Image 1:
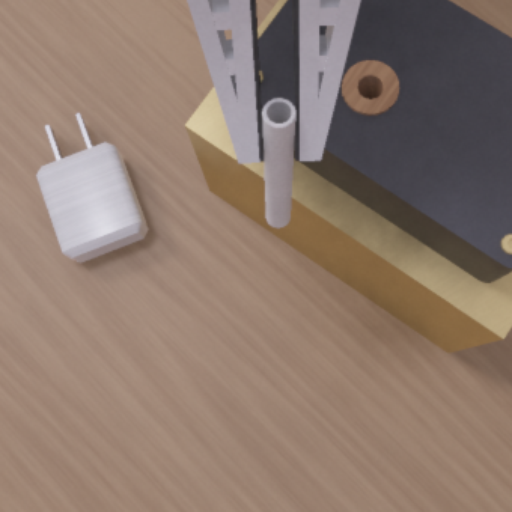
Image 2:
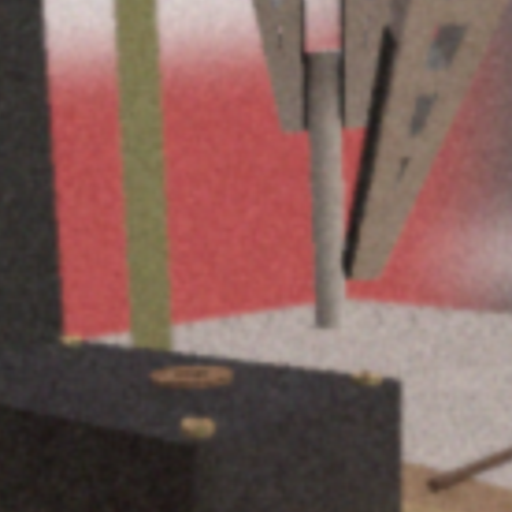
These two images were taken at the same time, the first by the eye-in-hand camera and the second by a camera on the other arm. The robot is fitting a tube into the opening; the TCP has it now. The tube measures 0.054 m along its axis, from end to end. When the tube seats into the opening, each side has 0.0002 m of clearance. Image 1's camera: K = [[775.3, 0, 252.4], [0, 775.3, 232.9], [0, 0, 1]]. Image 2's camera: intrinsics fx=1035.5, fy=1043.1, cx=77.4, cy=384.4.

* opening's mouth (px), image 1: (370, 86)
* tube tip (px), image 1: (278, 216)
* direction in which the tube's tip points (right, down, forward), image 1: [0.03, 0.33, 0.94]
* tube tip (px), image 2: (330, 325)
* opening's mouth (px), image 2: (191, 373)
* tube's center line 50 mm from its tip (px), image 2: (322, 73)
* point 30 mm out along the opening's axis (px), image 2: (184, 205)
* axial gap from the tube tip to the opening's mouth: 2.8 mm
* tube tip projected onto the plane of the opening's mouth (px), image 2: (331, 338)
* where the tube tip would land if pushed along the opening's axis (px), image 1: (278, 218)
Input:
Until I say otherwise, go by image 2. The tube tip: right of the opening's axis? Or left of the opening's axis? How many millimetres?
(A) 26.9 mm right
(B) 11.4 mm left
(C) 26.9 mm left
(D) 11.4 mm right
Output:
A
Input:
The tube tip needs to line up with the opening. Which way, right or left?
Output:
left
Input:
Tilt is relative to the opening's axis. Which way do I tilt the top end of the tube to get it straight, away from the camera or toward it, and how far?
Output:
Away from the camera, 7.4 degrees
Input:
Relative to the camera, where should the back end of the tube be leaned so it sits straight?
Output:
Away from the camera
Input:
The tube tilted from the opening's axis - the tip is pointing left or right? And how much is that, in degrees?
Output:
right, 1.4°
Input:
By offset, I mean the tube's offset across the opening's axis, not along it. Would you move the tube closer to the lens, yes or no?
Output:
Yes
